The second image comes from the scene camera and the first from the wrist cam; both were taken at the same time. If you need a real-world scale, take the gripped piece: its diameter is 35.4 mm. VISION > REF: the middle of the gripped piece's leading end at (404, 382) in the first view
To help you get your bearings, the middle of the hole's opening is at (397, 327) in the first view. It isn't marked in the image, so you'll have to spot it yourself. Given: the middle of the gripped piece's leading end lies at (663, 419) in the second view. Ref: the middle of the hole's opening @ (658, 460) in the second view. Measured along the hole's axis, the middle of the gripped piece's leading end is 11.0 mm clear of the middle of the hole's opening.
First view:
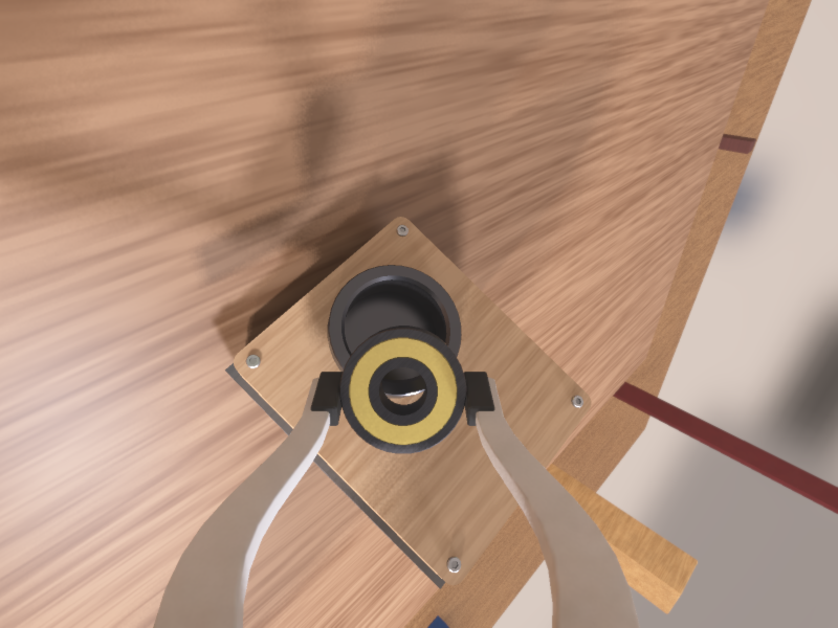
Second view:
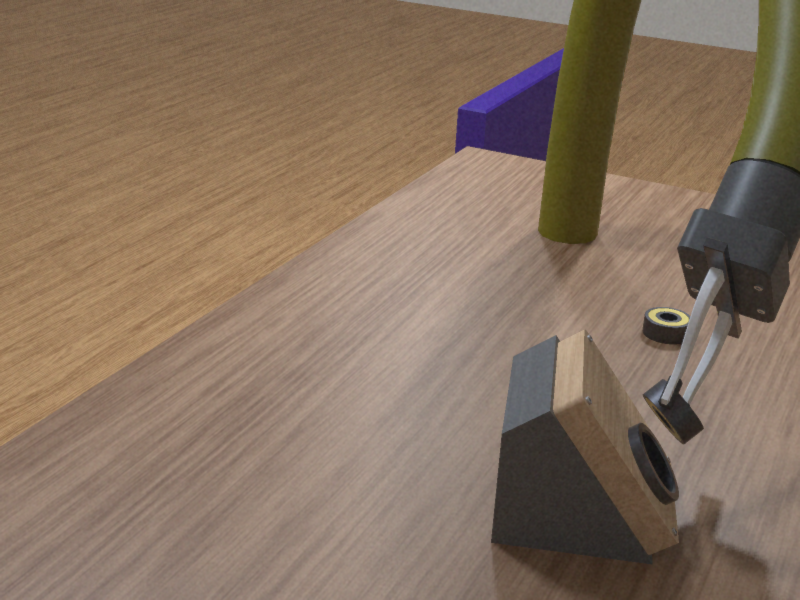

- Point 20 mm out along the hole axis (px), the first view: (409, 310)
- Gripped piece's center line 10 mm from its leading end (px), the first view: (403, 388)
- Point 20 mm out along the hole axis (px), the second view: (692, 446)
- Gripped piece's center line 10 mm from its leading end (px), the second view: (677, 408)
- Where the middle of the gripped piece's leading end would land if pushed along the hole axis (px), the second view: (645, 427)
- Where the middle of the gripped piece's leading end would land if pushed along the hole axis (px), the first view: (397, 387)
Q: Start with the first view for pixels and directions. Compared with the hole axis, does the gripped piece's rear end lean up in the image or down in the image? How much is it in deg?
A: Down, 18.1°
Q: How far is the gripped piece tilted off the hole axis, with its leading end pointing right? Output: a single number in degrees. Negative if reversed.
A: 12.0
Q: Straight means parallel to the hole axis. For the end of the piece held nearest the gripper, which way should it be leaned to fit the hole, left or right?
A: right
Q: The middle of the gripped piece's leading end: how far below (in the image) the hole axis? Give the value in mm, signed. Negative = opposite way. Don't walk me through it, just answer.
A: 20.5
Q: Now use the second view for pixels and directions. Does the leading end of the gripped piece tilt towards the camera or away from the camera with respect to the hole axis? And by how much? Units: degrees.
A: Towards, 17.5°
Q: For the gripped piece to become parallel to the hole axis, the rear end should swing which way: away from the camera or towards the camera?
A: Towards
